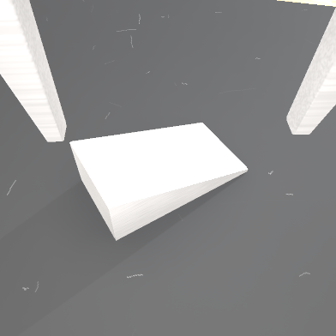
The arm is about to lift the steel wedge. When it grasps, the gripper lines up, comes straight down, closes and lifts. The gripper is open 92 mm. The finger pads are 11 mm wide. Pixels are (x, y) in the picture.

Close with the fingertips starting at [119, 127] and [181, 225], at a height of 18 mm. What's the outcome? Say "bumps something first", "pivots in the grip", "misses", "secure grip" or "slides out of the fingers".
secure grip
